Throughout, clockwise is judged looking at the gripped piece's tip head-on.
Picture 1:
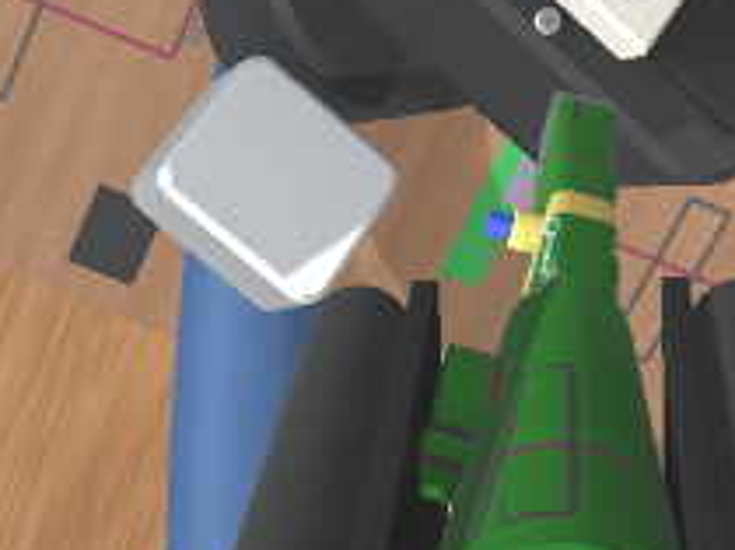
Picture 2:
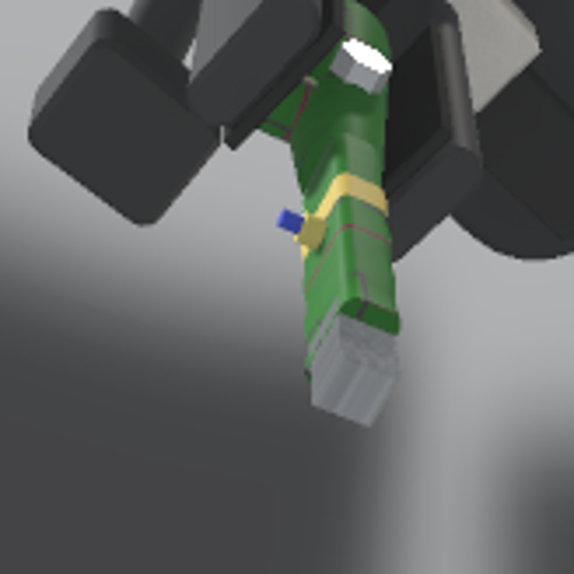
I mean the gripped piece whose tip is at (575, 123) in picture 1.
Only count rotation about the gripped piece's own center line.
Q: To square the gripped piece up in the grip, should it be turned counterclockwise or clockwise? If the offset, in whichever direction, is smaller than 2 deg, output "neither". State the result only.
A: clockwise

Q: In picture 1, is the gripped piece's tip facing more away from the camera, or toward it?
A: away

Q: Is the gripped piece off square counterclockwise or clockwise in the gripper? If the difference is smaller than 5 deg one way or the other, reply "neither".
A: counterclockwise
